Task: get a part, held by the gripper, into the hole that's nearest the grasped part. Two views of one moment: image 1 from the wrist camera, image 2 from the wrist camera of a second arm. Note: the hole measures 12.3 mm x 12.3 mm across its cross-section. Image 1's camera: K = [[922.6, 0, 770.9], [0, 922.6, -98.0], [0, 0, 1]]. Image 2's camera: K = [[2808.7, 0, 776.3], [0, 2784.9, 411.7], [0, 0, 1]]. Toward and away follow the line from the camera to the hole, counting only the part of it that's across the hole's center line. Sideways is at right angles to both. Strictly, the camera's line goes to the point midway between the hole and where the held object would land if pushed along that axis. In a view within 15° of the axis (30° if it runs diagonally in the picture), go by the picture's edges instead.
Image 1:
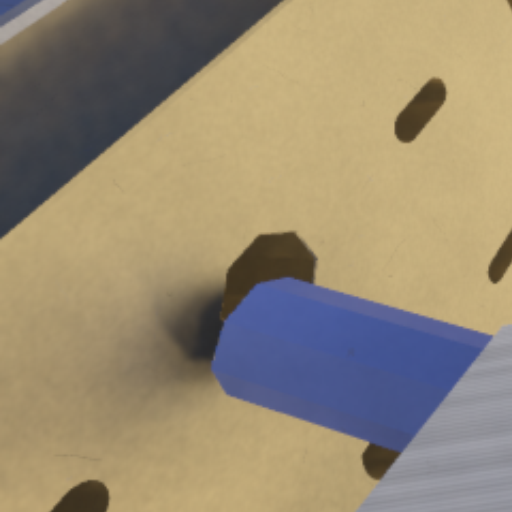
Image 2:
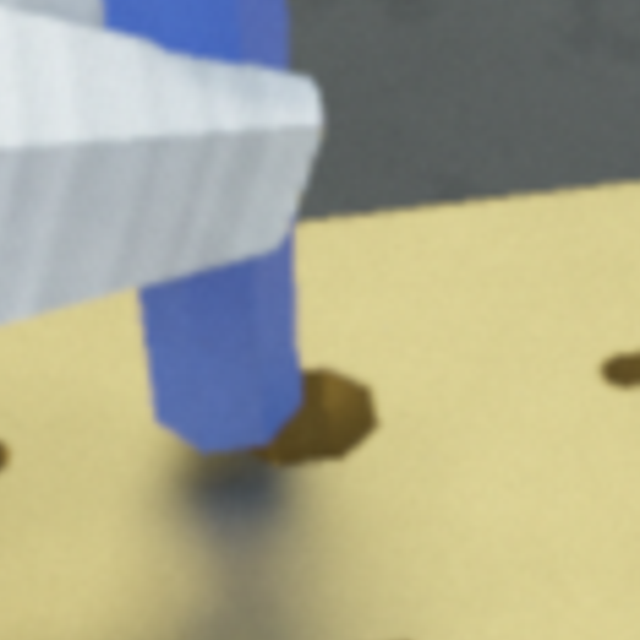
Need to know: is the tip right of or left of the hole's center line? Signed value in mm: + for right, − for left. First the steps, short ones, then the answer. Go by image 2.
Tip at (224, 392), hole at (303, 414)
Gap along the axis ≈ 3.5 mm
Pushed straight in, it lands at (228, 423)
Its miss has a component of 75.7 px left
Scale that way ≈ 12.15 px/mm
Offset = 75.7 / 12.15 = 6.2 mm
Answer: -6.2

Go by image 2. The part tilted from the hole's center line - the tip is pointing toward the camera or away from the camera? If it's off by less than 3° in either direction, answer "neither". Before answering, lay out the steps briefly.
If it were straight, the part would be seen about 50° from end-on
It's seen about 33° from end-on
Its rear end leans 50 - 33 = 17° toward the camera, so its tip points away from the camera
Answer: away

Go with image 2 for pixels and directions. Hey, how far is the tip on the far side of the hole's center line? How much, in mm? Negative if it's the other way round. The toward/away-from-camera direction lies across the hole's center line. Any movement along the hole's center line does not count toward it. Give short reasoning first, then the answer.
Image 2: tip at (224, 392), hole at (303, 414)
Image 1: tip at (253, 332), hole at (271, 286)
Let g be the gap along the axis, d the offset away from image 2's camera, and s the offset to the right in image 2
s ≈ -6.2 mm
In image 2 it looks 2.4 mm out along the axis: 0.76 g + 0.65 d + 0.01 s = 2.4
In image 1 it looks -0.7 mm out along the axis: 0.64 g - 0.61 d + 0.48 s = -0.7
Solving: g = 3.4 mm, d = -0.2 mm
Answer: -0.2

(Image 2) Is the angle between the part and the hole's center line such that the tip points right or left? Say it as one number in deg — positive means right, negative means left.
-1
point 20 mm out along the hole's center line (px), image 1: (393, 294)
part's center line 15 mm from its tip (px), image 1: (362, 366)
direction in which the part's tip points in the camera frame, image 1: [-0.96, -0.14, 0.25]
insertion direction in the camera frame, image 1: [-0.91, 0.11, 0.39]
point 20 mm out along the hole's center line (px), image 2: (286, 225)
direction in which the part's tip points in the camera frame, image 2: [-0.12, 0.54, 0.84]
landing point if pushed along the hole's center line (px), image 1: (232, 330)
